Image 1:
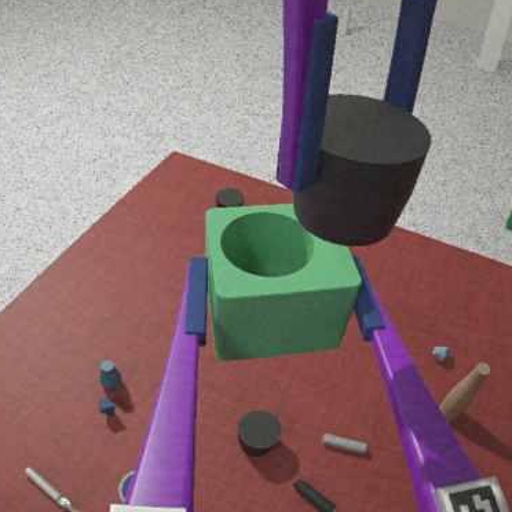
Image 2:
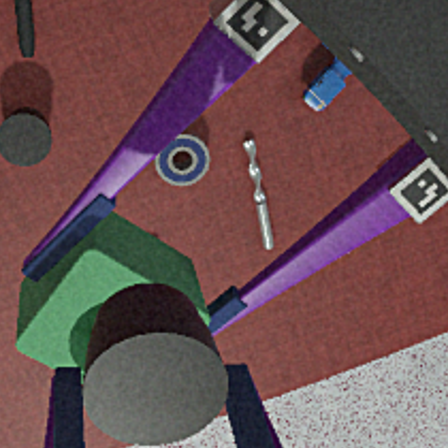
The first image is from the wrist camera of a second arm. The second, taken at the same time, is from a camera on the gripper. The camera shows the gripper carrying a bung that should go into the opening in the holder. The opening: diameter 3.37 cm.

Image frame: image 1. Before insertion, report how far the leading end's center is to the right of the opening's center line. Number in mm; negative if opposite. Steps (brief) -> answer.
Leading end at x=344, y=211, opening at x=267, y=242
Gap along the axis ≈ 35.8 mm
Pushed straight in, it lands at x=323, y=297
Its miss has a component of 64.9 px to the right
Scale that way ≈ 2.95 px/mm
Offset = 64.9 / 2.95 = 22.0 mm
Final answer: 22.0
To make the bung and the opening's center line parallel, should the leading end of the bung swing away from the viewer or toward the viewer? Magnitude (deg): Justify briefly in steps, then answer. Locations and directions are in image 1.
Leading end at x=344, y=211
20 mm back along its center line: x=357, y=149
If it were straight, that would be at x=357, y=150
The difference has a component of 0.9 px away from the viewer
At about 2.07 px/mm, that's 0.9 / 2.07 = 0.4 mm
Its rear end leans asin(0.4 / 20) = 1° that way, so its leading end points toward the viewer
Final answer: 1° away
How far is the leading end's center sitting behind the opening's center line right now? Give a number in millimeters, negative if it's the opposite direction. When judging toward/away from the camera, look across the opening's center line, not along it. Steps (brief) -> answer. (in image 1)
Image 1: leading end at x=344, y=211, opening at x=267, y=242
Image 2: leading end at x=147, y=327, opening at x=120, y=342
Let g be the gap along the axis, d the offset away from image 1's camera, and s the offset to the right in image 1
s ≈ 22.0 mm
In image 1 it looks 10.5 mm out along the axis: 0.73 g + 0.68 d - 0.06 s = 10.5
In image 2 it looks 7.6 mm across the axis (right is positive): -0.87 d - 0.49 s = 7.6
Solving: g = 35.9 mm, d = -21.1 mm
Final answer: -21.1
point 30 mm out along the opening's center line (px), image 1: x=275, y=173
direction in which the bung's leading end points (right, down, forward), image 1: [-0.03, 0.82, 0.58]
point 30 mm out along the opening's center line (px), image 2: x=126, y=401
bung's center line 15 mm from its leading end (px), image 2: x=151, y=362
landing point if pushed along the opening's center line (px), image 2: x=135, y=261
